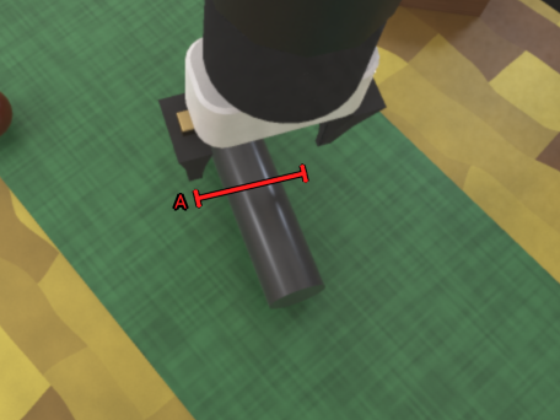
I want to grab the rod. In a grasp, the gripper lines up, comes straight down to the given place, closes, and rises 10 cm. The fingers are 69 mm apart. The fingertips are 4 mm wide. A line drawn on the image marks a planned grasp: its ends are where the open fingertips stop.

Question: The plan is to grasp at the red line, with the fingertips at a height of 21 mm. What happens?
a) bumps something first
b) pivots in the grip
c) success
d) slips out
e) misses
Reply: c
